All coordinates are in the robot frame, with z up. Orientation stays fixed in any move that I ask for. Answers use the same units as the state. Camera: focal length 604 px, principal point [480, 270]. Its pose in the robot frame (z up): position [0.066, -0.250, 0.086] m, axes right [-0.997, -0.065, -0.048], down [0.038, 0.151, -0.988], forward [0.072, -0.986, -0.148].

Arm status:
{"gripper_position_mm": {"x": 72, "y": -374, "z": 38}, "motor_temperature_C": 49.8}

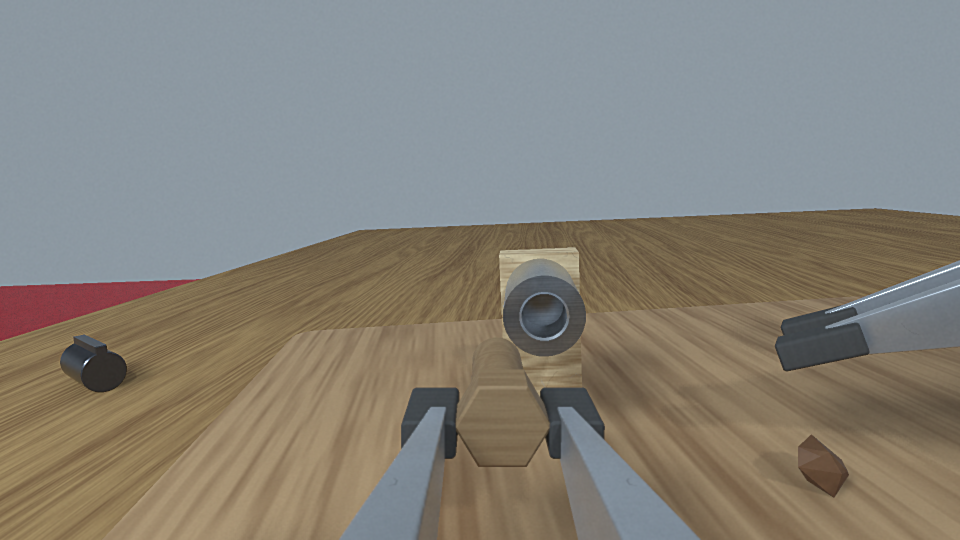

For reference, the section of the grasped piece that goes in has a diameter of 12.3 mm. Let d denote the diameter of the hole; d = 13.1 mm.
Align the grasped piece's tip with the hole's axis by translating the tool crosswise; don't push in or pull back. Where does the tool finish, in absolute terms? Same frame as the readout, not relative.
{"x": 59, "y": -374, "z": 44}
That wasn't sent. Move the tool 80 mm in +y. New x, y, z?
{"x": 72, "y": -294, "z": 38}
